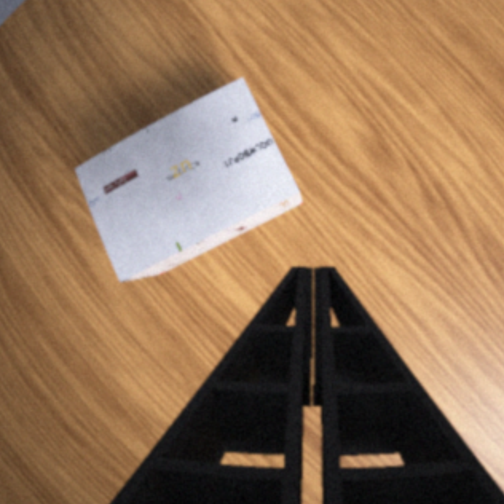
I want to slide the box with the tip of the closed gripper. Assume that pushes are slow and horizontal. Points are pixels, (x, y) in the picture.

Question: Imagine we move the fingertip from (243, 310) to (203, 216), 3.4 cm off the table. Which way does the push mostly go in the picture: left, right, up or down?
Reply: up

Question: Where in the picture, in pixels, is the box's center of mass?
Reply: (194, 186)

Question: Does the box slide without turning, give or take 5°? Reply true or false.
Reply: true
